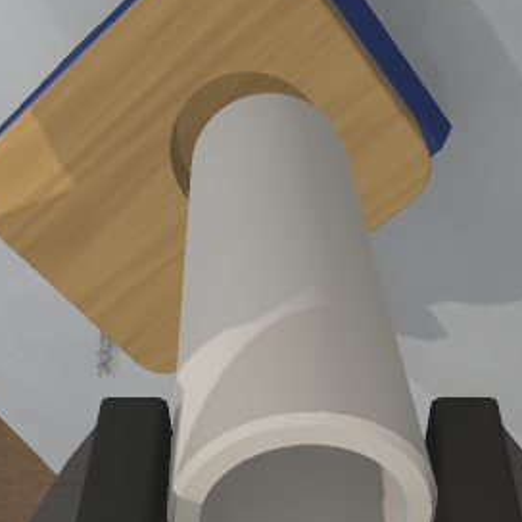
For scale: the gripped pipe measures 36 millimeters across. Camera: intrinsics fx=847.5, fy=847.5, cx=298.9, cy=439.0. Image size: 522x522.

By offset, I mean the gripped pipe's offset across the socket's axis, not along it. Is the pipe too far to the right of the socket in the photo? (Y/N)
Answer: Y
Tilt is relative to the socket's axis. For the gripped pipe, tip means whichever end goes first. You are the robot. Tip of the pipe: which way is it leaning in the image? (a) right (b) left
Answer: b
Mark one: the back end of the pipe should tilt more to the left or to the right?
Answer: left
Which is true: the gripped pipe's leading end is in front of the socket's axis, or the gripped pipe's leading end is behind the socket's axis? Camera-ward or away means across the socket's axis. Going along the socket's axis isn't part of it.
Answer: In front
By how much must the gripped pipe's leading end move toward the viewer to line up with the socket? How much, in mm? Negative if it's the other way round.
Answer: -3.7
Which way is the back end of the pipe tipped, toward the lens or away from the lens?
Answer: Away from the lens
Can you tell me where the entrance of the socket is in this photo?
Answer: (250, 156)
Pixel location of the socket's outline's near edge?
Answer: (257, 72)
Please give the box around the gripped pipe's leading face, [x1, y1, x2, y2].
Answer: [191, 93, 347, 243]
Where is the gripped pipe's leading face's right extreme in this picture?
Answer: (346, 179)
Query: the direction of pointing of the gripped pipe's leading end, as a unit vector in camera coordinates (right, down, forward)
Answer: [-0.07, -0.65, 0.75]
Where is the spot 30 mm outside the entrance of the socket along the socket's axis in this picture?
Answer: (244, 201)
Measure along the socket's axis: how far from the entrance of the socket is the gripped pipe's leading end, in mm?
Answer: 20.6 mm
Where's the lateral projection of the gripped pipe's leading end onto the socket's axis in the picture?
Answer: (246, 186)
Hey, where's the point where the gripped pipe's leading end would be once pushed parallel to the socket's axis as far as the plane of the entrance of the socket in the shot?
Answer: (271, 143)
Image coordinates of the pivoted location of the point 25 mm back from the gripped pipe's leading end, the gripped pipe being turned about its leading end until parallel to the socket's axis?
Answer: (267, 215)
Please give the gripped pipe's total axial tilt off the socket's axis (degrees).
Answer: 5
